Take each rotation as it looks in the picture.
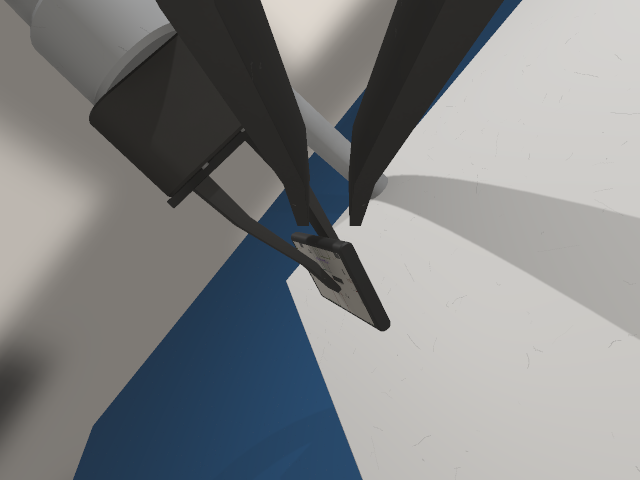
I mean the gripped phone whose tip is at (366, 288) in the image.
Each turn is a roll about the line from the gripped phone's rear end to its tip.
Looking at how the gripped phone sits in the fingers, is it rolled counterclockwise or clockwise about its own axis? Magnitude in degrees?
clockwise, 16°
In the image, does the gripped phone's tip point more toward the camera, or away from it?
toward
